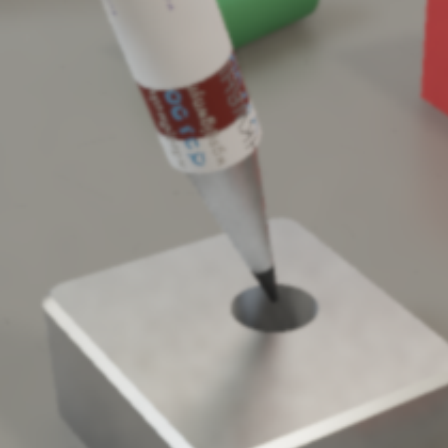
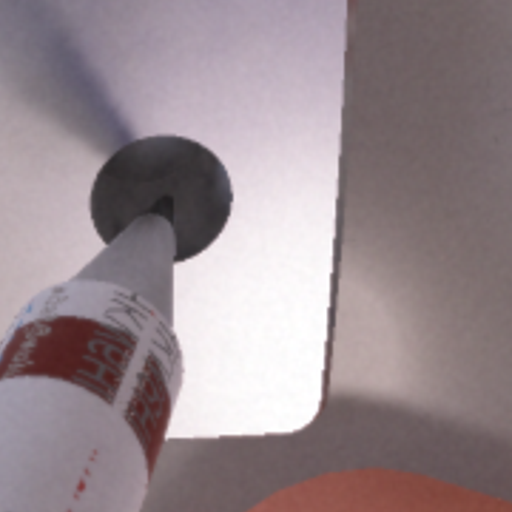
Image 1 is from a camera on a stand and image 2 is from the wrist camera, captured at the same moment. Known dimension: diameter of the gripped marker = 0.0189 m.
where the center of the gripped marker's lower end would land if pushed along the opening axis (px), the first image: (274, 305)
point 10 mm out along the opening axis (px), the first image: (274, 269)
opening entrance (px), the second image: (161, 202)
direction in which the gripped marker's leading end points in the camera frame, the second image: [0.33, -0.41, 0.85]
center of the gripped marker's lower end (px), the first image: (274, 299)
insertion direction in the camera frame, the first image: [-0.08, 0.78, 0.63]
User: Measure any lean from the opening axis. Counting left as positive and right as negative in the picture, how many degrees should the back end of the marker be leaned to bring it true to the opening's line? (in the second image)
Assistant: -16.0°
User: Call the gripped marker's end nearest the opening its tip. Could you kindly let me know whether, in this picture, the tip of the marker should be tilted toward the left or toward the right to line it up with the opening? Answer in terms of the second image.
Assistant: The tip should be tilted toward the left.
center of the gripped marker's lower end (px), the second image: (167, 201)
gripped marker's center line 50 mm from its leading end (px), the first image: (201, 110)
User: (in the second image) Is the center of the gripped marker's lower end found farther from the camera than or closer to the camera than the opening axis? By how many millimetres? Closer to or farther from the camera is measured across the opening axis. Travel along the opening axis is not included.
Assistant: closer, 0.6 mm
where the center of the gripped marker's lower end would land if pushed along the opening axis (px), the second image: (165, 196)
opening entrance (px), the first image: (274, 307)
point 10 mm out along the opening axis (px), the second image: (170, 235)
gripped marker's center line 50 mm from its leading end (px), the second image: (76, 400)
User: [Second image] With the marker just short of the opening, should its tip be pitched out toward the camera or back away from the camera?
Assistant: Out toward the camera
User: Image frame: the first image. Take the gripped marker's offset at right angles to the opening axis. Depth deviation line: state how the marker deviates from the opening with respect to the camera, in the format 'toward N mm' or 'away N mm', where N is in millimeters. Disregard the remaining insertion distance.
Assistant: away 0.9 mm
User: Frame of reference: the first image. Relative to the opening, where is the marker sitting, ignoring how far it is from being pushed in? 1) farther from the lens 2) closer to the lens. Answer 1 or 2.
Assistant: 1
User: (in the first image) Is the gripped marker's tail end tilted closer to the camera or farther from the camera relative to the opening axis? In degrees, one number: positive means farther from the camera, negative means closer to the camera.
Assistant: -7.5
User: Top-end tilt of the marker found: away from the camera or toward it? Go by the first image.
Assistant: The top end is tilted 7.5° toward the camera.
